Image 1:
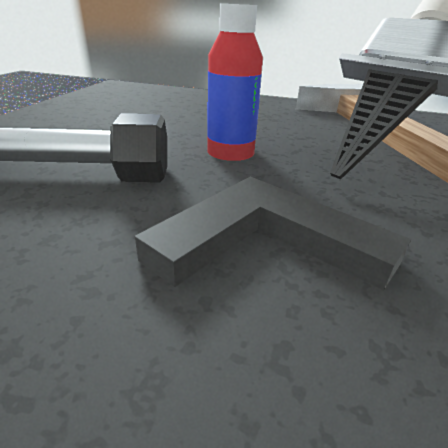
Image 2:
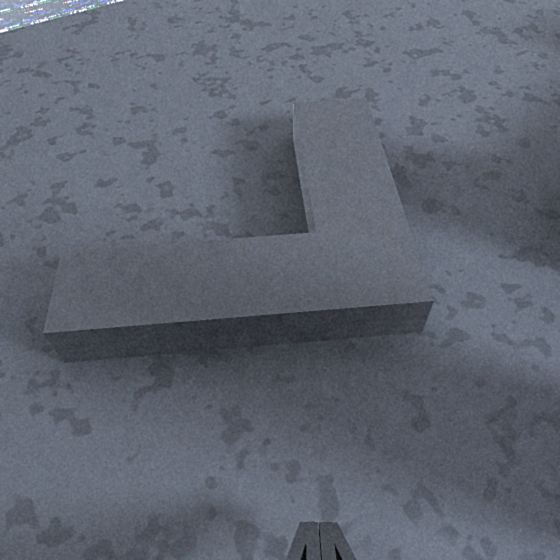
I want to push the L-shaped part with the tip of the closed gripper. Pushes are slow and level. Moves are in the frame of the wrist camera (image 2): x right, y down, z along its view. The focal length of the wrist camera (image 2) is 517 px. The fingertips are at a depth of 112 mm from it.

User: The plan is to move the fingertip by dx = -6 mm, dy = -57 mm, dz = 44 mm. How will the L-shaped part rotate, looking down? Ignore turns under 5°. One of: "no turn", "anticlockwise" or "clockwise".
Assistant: no turn

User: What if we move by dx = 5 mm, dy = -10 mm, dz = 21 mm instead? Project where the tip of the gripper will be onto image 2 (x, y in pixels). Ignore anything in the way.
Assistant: (332, 454)
